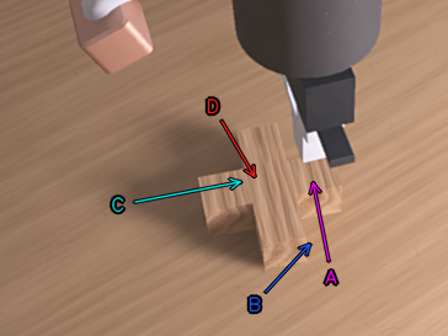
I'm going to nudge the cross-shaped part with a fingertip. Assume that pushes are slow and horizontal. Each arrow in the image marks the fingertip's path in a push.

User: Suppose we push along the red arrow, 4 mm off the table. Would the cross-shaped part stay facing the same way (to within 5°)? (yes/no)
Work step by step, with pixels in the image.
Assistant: The push goes from (221, 120) to (254, 176).
In the image, it goes mostly down.
The center of mass is at (271, 194). Projected to the push's height, it's at (271, 203).
The push's line passes through the center of mass.
Pushing down, through the center of mass, slides it with almost no turn.
Answer: yes
